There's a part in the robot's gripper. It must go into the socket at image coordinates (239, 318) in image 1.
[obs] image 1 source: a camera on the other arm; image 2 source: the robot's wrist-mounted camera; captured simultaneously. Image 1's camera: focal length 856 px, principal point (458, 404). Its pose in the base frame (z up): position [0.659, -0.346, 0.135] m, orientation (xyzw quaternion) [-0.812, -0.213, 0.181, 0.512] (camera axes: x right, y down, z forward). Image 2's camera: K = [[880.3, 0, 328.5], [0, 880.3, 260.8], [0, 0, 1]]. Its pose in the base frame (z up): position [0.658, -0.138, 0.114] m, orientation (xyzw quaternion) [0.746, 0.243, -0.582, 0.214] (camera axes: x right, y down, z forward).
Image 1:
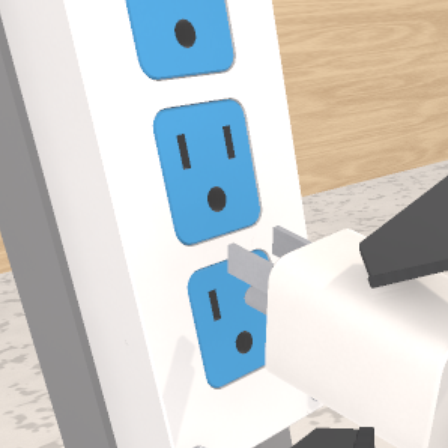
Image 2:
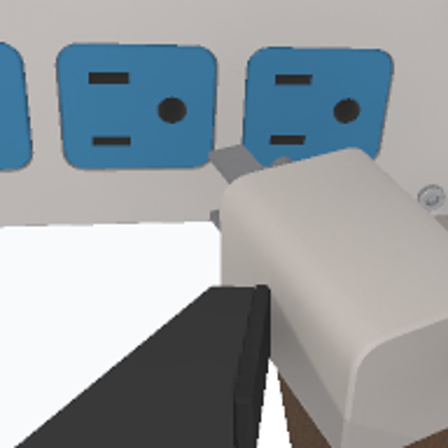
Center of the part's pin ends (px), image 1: (251, 269)
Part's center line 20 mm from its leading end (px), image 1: (323, 308)
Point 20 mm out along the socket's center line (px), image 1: (304, 328)
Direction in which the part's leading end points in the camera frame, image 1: [-0.82, -0.45, 0.36]
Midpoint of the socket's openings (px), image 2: (316, 111)
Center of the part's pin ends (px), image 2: (250, 174)
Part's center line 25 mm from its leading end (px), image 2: (319, 253)
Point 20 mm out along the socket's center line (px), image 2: (339, 166)
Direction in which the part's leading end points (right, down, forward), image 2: [-0.50, -0.58, 0.64]
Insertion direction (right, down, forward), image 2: [-0.20, -0.61, 0.76]
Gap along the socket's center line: 1.30 cm
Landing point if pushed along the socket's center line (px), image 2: (241, 137)
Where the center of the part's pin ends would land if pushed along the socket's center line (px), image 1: (208, 264)

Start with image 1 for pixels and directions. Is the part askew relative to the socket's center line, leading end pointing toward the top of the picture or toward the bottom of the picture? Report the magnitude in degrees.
17° up

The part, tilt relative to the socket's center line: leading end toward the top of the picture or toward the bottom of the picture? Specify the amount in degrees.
17° up

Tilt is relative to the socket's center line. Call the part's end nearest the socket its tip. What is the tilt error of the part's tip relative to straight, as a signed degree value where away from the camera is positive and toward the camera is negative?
-7°

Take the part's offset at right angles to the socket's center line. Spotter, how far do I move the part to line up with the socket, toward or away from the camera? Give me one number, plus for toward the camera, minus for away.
-10.7 mm

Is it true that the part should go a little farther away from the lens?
Yes

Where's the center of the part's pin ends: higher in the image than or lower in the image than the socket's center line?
Higher

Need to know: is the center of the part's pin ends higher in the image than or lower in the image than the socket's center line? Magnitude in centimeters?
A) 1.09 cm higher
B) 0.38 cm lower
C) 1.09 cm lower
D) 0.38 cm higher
A

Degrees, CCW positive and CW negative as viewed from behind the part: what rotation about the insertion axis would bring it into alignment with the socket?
-3°

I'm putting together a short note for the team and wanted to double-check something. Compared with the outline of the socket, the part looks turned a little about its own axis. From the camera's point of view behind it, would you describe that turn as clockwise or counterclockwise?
Counterclockwise
